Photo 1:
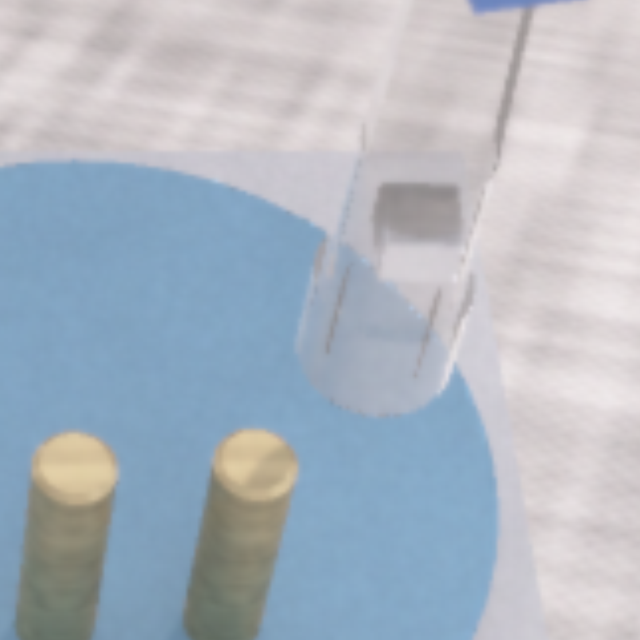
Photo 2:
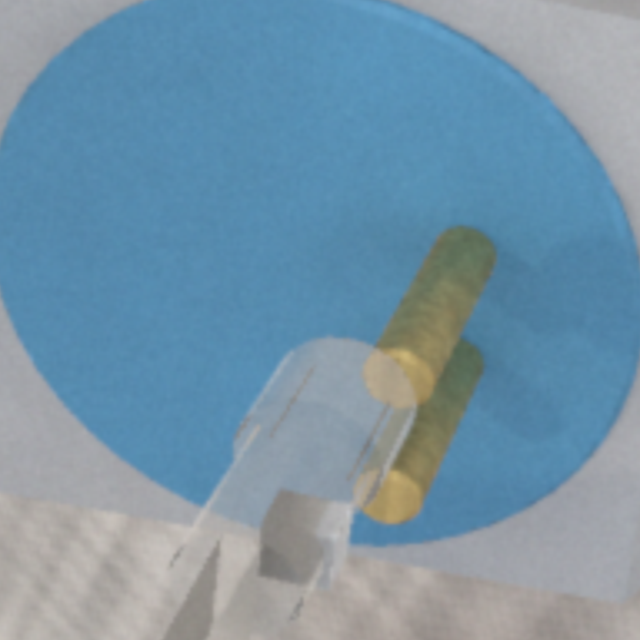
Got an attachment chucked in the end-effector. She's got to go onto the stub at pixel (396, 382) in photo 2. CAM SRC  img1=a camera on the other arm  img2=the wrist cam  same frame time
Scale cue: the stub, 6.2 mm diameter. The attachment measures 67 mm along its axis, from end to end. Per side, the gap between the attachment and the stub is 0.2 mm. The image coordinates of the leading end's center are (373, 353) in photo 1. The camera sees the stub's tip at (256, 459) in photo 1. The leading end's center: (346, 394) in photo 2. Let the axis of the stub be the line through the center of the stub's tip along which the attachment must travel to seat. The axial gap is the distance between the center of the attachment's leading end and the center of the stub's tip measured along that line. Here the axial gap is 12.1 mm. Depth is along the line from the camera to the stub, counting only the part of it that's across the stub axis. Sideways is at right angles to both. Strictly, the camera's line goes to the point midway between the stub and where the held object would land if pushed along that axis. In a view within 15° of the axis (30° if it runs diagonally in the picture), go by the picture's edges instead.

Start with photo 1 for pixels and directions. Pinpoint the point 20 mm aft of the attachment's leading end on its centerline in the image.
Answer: (422, 174)
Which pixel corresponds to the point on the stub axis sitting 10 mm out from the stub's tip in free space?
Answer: (273, 381)
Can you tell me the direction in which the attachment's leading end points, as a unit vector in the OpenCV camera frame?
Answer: [-0.15, 0.57, 0.81]
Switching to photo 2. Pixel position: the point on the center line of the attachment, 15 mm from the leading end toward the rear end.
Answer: (279, 512)
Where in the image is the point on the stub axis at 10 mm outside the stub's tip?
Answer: (360, 450)
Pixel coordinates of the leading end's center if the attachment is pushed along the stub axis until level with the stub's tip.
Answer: (392, 315)
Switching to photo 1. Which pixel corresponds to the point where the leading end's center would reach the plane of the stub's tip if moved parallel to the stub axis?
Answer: (348, 448)
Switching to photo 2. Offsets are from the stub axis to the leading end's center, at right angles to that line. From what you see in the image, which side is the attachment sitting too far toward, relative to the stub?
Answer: The left
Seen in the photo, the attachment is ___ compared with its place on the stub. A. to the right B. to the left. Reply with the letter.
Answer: B
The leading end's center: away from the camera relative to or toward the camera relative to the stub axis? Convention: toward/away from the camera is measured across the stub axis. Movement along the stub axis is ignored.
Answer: Toward
